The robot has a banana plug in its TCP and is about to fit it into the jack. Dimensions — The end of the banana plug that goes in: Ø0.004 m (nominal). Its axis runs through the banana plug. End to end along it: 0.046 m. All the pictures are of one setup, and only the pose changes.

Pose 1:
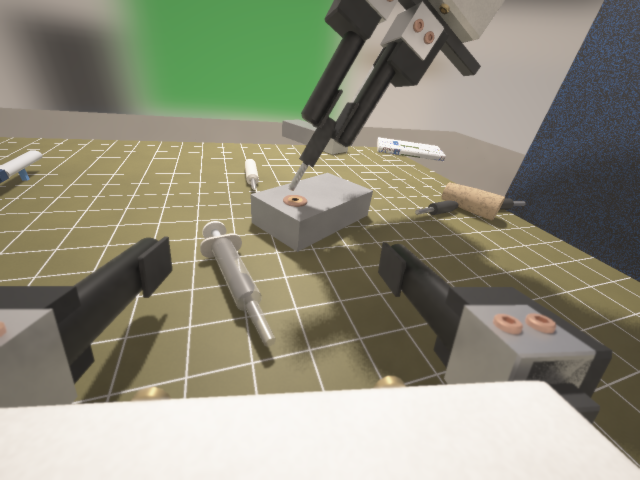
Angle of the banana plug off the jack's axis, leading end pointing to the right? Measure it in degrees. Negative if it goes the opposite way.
-27

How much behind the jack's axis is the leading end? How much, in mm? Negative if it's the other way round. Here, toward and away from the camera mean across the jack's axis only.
-0.3

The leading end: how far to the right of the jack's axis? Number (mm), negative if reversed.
-3.2

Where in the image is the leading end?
(290, 189)

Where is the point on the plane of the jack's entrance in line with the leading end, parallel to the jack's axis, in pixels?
(290, 199)

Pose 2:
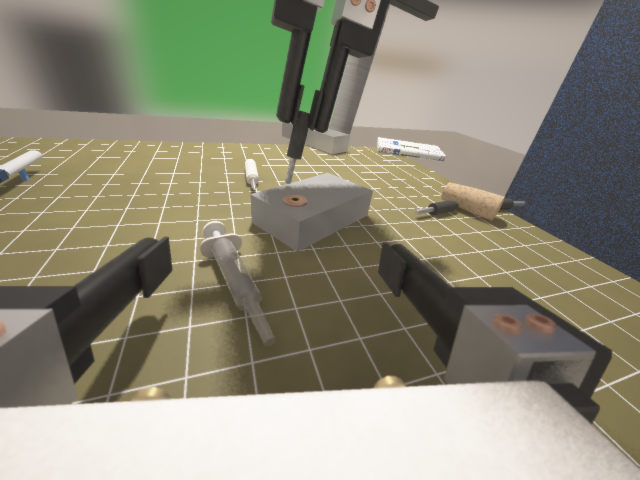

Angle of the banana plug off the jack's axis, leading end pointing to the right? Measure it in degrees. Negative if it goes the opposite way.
-10

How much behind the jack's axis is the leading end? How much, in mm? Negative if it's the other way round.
+23.2

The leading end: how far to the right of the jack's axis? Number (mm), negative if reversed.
-5.3

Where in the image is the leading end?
(287, 183)

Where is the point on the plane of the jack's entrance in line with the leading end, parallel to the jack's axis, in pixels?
(287, 184)

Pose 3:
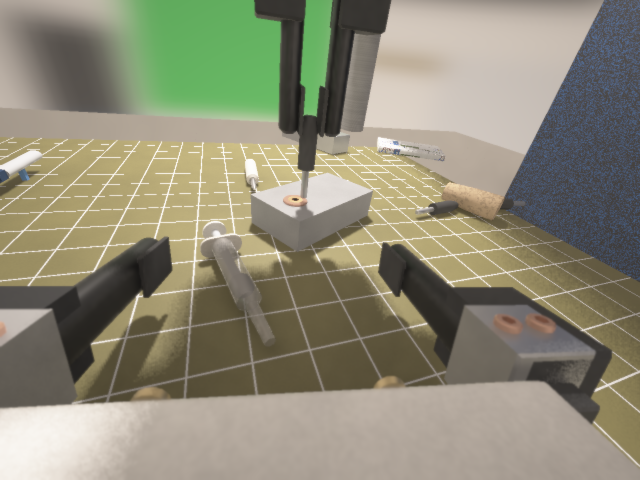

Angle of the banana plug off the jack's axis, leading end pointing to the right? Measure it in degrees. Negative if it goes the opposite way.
0

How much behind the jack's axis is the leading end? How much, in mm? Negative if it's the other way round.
-1.8

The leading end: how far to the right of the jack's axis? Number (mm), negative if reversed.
+4.9

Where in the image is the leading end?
(303, 197)

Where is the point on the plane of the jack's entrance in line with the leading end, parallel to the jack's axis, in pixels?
(303, 201)
